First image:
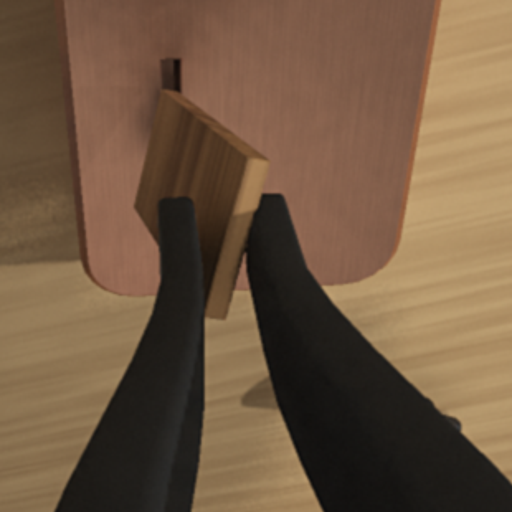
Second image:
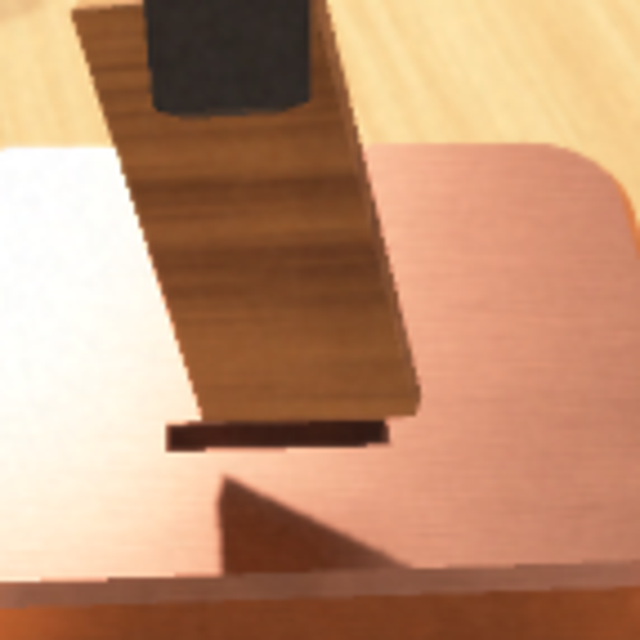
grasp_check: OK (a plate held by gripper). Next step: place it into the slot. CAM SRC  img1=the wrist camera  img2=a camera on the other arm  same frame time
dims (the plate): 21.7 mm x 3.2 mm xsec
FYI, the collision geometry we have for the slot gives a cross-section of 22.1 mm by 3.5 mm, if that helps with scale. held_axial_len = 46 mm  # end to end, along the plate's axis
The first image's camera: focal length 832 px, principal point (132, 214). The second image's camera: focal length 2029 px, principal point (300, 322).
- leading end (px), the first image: (155, 150)
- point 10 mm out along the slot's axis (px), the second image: (281, 365)
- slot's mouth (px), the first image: (171, 116)
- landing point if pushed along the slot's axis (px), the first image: (153, 130)
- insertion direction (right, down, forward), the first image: [-0.04, -0.56, 0.82]
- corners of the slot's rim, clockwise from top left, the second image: (167, 424), (384, 418), (388, 444), (168, 450)
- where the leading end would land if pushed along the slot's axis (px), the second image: (307, 459)
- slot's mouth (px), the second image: (277, 434)

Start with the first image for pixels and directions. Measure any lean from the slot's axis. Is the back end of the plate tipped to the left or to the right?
right

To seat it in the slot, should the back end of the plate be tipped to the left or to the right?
left
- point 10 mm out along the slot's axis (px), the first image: (176, 143)

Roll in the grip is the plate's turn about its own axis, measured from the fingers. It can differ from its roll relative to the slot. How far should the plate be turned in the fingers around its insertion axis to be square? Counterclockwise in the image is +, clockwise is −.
16°
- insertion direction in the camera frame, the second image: [-0.04, 0.71, 0.70]

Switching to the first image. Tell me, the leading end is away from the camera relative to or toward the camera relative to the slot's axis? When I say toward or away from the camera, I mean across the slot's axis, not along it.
away

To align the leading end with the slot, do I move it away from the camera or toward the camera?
toward
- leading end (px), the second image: (311, 409)
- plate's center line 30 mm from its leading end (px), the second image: (237, 150)

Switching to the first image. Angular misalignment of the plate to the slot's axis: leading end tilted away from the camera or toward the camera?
away
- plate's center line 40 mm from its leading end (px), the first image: (222, 225)

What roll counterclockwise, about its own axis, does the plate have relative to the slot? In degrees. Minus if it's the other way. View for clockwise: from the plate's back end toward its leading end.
-17

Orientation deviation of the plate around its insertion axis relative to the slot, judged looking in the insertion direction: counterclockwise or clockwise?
clockwise

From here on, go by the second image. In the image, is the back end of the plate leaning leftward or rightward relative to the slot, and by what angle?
Leftward, 16°
